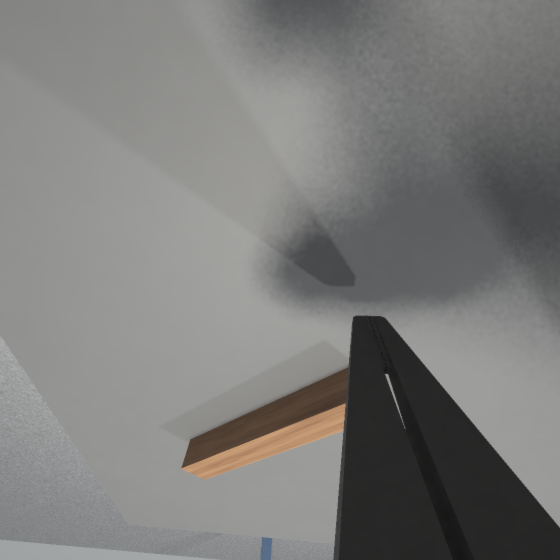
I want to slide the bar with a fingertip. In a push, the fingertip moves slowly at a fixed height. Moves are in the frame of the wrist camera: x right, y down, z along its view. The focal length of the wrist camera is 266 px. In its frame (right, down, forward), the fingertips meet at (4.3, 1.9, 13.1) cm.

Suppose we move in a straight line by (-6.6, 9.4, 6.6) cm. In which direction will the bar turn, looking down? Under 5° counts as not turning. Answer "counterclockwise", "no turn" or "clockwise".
no turn

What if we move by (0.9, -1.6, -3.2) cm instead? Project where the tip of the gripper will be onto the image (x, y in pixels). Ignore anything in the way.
(419, 288)
